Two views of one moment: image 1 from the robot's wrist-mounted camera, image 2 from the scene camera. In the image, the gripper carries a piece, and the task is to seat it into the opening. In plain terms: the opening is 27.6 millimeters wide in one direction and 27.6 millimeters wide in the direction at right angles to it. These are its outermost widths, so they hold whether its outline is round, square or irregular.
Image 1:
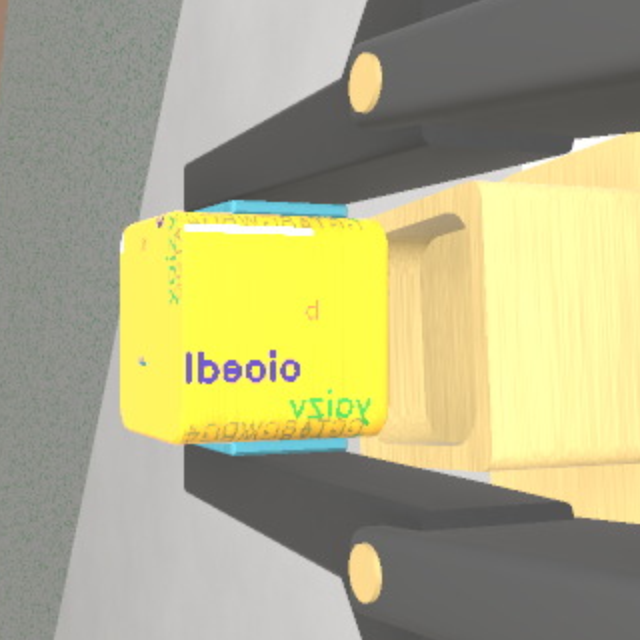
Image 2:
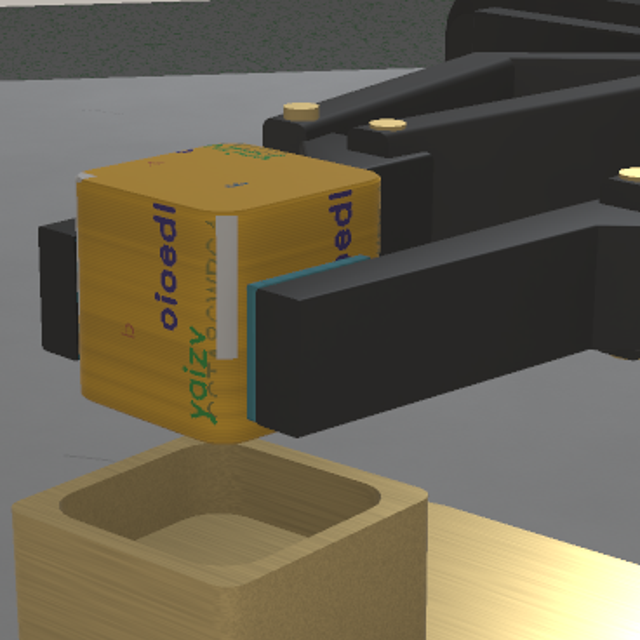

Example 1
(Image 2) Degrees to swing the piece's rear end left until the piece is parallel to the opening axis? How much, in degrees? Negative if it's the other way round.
+1
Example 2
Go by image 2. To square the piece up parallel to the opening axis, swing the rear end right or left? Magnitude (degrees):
Left, 1°
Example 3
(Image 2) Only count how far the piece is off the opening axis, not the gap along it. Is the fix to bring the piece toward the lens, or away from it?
Toward the lens, 2 mm.
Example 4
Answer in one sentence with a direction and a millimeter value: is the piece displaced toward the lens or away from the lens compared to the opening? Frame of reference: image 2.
It is displaced 2 mm away from the lens.
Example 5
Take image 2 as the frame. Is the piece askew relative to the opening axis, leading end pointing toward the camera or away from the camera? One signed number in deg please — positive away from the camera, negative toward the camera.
-1
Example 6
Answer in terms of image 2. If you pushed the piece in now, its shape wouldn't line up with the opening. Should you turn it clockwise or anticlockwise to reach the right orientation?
Turn it anticlockwise.
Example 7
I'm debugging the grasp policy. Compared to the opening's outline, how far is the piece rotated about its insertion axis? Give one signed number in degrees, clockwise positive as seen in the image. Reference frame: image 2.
4°
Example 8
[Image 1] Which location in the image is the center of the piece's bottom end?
(340, 328)
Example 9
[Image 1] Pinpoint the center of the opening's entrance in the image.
(414, 334)
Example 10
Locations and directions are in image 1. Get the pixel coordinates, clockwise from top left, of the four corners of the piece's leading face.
(298, 233), (390, 216), (390, 439), (298, 422)
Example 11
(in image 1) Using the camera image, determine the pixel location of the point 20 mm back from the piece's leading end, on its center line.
(181, 328)
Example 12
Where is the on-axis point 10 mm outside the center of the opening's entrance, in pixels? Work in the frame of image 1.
(342, 334)
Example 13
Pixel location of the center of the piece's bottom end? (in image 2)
(228, 395)
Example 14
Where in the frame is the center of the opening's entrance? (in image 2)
(220, 500)
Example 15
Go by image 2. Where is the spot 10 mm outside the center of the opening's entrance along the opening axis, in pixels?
(218, 412)
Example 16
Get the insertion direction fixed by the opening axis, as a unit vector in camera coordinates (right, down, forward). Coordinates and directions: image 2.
[0.02, 0.94, 0.34]
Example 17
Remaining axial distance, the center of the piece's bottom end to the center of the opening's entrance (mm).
11 mm
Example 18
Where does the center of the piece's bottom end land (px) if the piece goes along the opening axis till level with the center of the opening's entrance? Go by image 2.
(230, 492)
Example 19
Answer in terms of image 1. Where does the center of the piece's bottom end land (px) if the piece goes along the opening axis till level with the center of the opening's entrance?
(423, 327)
